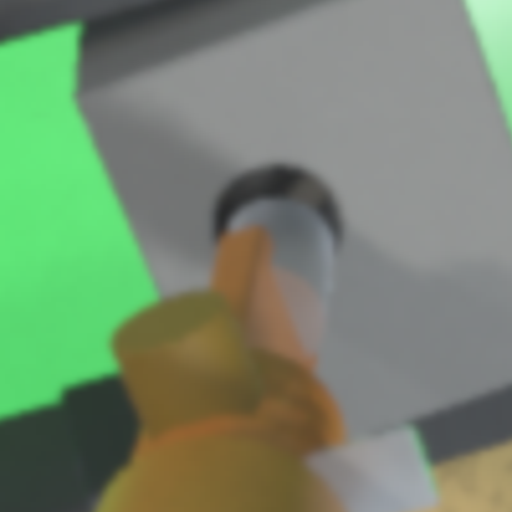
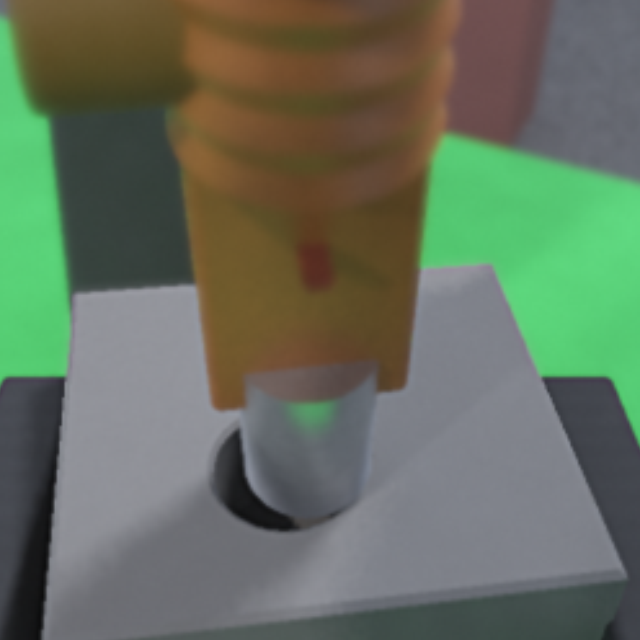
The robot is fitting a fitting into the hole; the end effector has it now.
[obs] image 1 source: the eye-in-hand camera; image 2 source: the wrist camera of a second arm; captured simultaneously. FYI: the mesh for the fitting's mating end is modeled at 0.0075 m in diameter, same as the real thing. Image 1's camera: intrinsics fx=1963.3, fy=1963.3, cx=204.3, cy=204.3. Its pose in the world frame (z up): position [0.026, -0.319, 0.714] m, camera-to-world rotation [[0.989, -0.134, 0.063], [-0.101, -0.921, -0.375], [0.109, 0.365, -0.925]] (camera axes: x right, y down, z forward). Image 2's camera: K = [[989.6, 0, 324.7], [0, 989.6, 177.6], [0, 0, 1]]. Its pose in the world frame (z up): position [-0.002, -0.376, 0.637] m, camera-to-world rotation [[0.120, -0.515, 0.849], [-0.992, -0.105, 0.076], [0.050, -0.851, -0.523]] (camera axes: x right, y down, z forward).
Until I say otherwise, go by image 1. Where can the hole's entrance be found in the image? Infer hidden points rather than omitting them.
(276, 225)

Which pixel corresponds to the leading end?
(278, 247)

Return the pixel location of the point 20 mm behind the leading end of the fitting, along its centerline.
(254, 380)

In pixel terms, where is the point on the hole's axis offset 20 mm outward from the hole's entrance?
(300, 352)

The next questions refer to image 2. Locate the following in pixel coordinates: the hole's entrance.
(285, 465)

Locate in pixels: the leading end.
(308, 461)

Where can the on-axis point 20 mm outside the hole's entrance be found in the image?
(288, 197)

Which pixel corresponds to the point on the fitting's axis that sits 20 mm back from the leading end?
(307, 229)

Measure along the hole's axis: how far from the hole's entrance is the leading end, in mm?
0.7 mm

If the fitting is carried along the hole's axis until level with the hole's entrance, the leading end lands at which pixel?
(307, 468)

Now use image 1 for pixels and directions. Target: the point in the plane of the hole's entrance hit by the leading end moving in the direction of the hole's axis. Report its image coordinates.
(277, 243)

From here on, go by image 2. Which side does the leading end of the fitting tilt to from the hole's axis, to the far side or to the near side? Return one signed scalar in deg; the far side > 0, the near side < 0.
8

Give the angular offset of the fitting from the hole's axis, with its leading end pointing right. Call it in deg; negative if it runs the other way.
1

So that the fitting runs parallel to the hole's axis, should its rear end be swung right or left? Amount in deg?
Right, 1°
